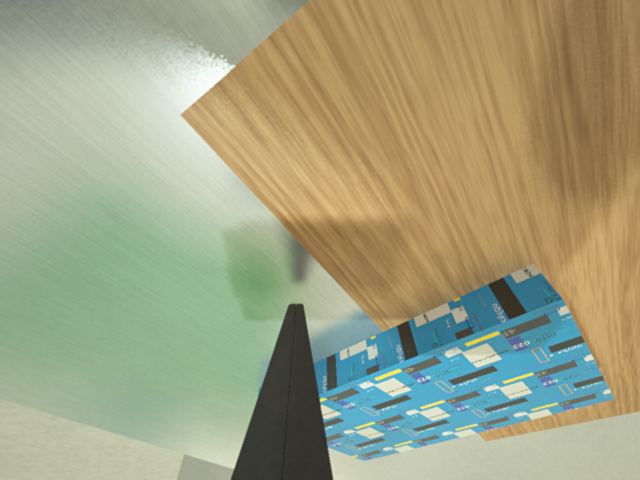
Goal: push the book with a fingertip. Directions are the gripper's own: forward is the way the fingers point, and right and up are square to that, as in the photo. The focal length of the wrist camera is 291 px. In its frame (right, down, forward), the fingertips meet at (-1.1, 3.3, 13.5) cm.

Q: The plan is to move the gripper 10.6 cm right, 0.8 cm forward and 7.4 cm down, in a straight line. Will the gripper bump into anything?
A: Yes

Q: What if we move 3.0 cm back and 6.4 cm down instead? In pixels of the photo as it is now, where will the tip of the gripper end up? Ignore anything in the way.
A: (300, 432)

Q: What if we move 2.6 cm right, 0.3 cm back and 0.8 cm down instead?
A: (351, 324)
